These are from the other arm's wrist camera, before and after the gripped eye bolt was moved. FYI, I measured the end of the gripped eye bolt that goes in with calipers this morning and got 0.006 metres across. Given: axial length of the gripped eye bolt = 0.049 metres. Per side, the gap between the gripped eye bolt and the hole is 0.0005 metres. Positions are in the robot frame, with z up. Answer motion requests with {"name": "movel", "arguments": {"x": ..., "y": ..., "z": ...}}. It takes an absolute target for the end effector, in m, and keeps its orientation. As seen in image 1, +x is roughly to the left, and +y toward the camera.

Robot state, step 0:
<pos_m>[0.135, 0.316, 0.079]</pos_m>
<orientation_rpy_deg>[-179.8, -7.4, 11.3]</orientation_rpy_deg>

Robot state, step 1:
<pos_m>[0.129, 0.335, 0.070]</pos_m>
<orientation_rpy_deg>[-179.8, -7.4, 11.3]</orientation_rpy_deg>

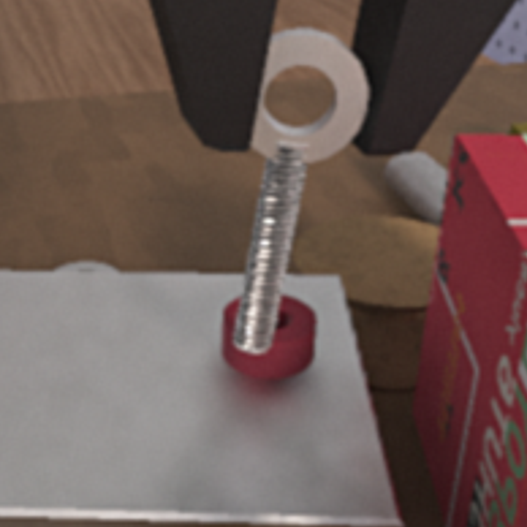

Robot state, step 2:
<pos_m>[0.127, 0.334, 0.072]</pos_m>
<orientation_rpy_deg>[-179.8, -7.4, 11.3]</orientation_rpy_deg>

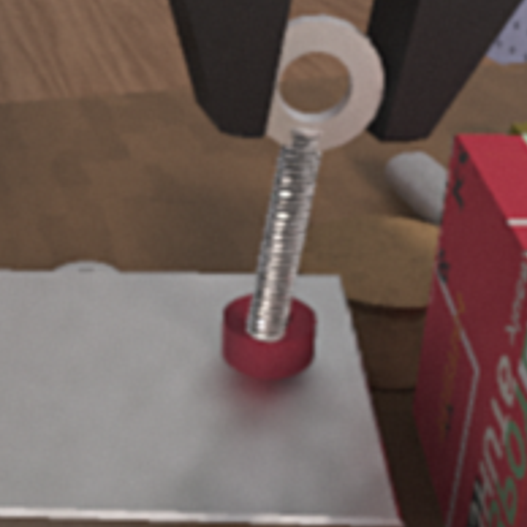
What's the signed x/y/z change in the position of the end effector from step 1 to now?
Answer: [-0.002, -0.001, 0.002]
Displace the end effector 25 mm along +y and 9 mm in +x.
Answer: {"name": "movel", "arguments": {"x": 0.136, "y": 0.359, "z": 0.072}}
